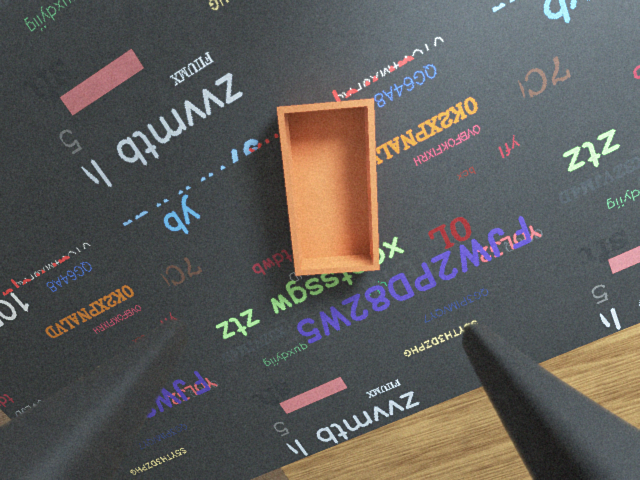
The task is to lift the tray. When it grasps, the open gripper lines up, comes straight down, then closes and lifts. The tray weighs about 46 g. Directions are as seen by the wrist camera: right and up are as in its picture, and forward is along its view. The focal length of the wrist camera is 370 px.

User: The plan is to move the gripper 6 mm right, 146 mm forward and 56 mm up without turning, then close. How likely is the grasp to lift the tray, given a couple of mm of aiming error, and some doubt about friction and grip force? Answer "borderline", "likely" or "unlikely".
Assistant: unlikely

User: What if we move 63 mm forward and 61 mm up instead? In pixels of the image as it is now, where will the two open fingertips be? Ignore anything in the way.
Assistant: (238, 157) and (407, 159)

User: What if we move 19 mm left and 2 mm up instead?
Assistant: (116, 322) and (391, 326)
